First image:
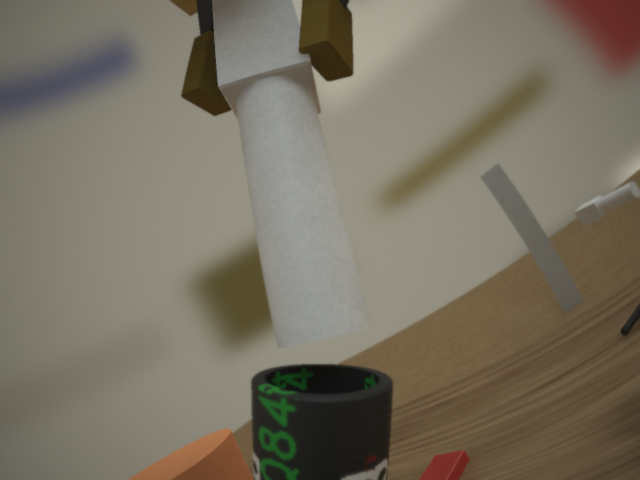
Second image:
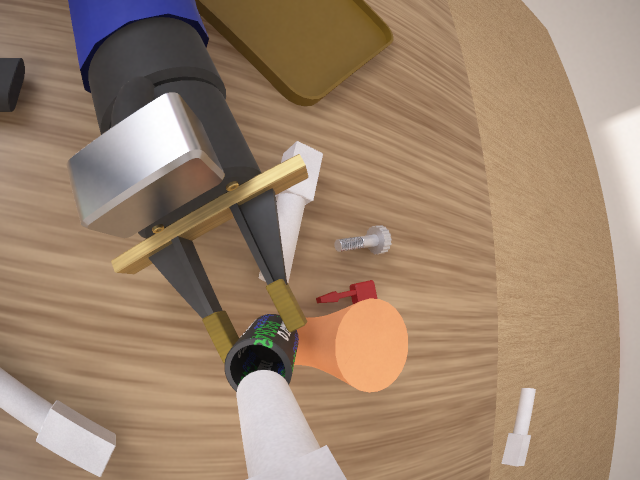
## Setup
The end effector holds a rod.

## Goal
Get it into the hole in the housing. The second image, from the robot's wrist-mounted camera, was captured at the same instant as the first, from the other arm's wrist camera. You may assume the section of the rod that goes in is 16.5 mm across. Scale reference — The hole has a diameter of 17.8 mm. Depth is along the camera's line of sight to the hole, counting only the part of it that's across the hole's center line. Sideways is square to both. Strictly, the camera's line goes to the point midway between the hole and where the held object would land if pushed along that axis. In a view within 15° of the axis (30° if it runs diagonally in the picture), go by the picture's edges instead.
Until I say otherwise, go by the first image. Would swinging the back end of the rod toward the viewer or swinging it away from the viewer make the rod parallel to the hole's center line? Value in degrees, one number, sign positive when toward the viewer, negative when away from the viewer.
+8

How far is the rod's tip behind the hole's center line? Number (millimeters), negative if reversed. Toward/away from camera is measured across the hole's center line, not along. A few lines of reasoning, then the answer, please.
The first image: tip at [325, 338], hole at [322, 377]
The second image: tip at [263, 394], hole at [257, 370]
Let g be the gap along the axis, d the offset away from the first image's camera, and s the offset to the right in the first image
s ≈ 0.4 mm
In the first image it looks 6.8 mm out along the axis: 0.97 g + 0.25 d = 6.8
In the second image it looks 4.8 mm across the axis (right is positive): 0.8 d - 0.61 s = 4.8
Solving: g = 5.4 mm, d = 6.3 mm
=> +6.3

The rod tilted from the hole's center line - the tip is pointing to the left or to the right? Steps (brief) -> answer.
Tip at [325, 338]
50 mm back along its center line: [274, 99]
If it were straight, that would be at [327, 75]
The difference has a component of 55.6 px to the left
At about 4.82 px/mm, that's 55.6 / 4.82 = 11.5 mm
Its back end leans asin(11.5 / 50) = 13° that way, so its tip points to the right
=> right
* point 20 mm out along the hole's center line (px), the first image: [324, 249]
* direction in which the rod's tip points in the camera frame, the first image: [0.22, 0.94, -0.26]
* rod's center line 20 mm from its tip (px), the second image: [273, 426]
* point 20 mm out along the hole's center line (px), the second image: [245, 396]
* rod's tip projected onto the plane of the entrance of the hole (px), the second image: [266, 387]
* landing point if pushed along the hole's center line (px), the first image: [324, 368]
